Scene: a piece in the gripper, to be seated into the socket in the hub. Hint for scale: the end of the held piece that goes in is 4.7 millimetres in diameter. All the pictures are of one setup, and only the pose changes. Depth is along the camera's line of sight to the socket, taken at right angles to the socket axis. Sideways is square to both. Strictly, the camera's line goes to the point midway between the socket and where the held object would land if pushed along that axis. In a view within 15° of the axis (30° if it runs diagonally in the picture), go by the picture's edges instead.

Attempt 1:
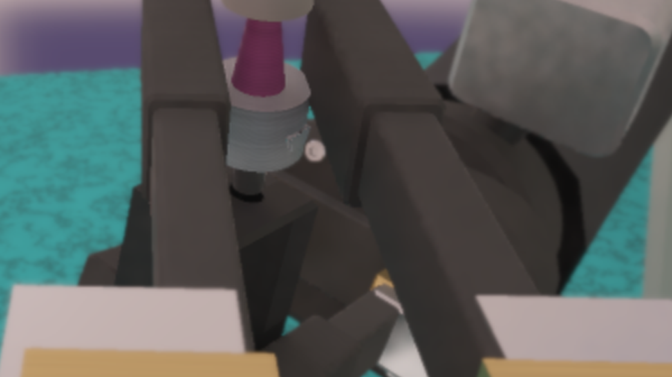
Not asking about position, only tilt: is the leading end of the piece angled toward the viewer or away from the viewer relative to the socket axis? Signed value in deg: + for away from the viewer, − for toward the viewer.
9

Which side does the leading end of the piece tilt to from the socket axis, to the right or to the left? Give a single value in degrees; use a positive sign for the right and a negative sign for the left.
6

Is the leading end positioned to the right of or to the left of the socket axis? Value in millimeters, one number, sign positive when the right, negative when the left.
0.0

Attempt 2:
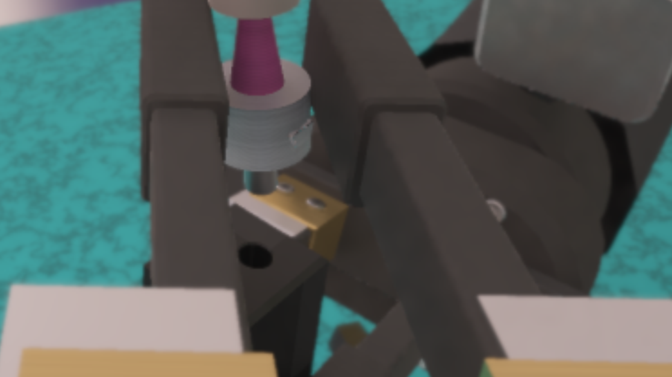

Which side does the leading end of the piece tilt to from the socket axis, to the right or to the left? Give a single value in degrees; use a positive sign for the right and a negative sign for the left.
6

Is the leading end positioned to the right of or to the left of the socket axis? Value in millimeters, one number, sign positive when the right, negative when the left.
-0.2

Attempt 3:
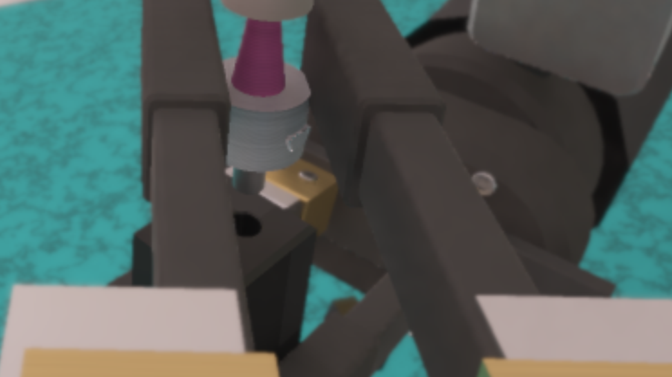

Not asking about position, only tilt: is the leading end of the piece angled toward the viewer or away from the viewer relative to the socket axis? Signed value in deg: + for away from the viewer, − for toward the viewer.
0

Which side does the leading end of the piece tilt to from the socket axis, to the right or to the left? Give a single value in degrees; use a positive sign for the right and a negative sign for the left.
0

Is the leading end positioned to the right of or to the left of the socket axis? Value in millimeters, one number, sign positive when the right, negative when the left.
0.0

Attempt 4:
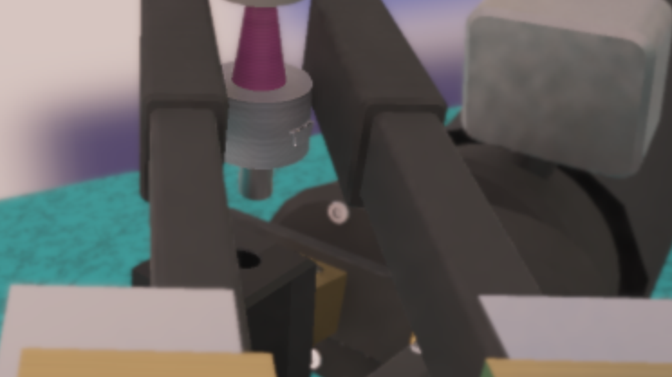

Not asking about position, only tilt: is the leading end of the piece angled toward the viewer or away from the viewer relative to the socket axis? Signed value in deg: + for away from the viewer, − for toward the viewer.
6

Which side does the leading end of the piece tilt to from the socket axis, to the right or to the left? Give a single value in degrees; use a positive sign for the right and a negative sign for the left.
0

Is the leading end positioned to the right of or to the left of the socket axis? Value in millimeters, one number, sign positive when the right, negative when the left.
1.4

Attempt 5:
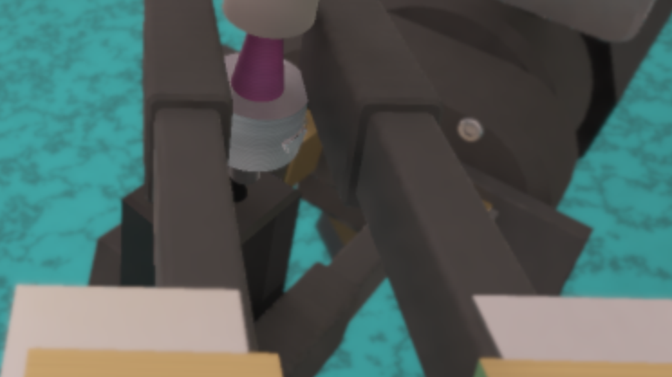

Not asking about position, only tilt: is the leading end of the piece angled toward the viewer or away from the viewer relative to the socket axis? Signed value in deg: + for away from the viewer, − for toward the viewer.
2

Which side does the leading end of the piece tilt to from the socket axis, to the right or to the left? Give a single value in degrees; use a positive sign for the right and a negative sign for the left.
-1

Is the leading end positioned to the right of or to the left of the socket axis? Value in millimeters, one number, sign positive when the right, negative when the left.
1.7

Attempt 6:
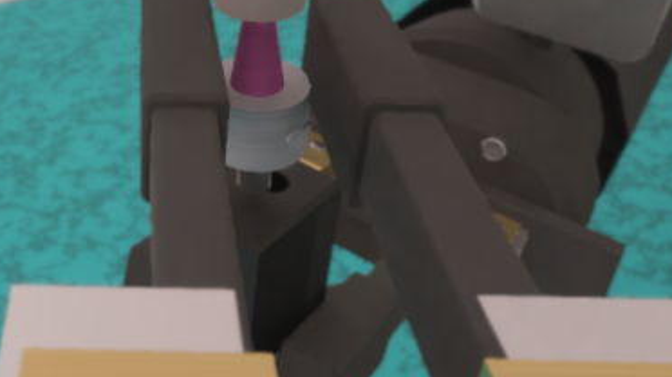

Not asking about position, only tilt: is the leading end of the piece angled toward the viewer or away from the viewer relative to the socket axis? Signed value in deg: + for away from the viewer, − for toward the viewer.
1

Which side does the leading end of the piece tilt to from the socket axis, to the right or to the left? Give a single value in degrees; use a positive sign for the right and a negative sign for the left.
3

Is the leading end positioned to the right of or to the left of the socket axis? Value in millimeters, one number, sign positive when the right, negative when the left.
-2.4

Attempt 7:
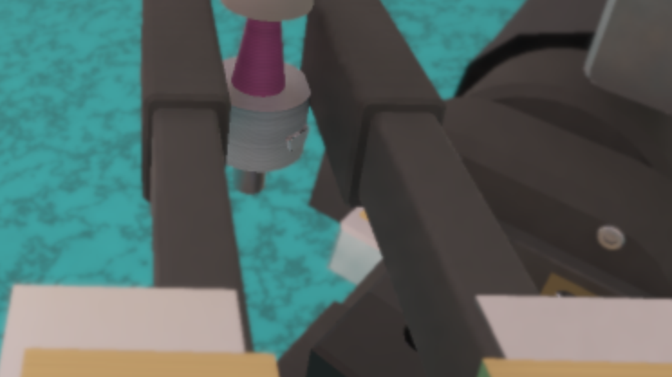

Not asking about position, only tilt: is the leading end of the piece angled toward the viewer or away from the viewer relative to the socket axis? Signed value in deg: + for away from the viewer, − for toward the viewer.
-5

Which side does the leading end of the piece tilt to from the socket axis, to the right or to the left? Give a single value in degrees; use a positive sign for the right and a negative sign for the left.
1

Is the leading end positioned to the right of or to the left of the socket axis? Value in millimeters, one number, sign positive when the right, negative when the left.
-27.2

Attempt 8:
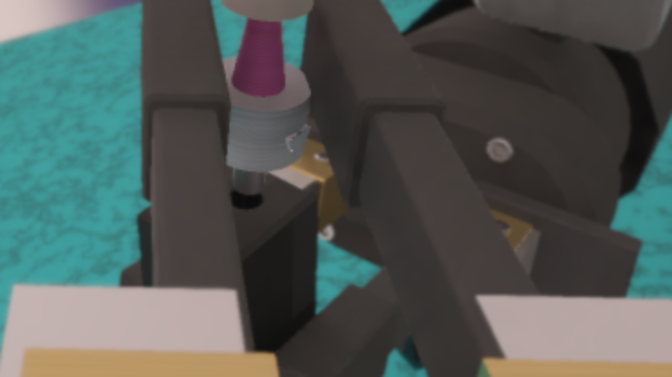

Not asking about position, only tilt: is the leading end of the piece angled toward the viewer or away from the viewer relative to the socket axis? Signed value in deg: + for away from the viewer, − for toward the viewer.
1

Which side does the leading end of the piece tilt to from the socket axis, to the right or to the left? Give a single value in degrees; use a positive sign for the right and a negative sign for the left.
-5

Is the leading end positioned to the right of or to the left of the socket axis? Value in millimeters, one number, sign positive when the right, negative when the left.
0.4
